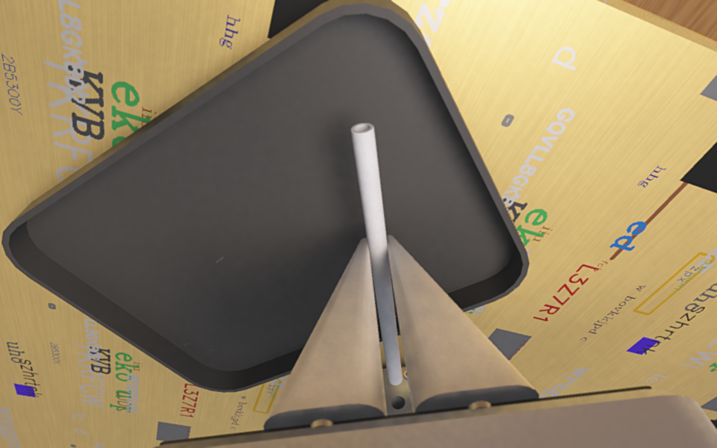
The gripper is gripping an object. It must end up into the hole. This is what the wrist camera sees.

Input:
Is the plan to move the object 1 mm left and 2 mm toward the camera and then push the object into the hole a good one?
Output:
No. Swing the object's back end 3 degrees left, pivoting on its tip. Then make that move, and push it straight in.

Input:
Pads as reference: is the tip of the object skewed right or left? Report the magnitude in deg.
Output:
0 degrees

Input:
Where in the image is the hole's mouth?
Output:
(398, 402)

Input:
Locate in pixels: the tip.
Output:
(395, 378)

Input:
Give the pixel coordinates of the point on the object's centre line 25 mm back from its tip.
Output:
(391, 348)

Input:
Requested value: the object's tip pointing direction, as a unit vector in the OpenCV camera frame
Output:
[0.13, 0.77, 0.62]

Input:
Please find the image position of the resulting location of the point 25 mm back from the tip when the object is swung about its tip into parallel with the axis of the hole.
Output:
(388, 348)

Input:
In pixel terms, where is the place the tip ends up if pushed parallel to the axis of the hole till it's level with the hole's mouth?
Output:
(400, 398)

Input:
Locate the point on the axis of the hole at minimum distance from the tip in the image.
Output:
(393, 382)
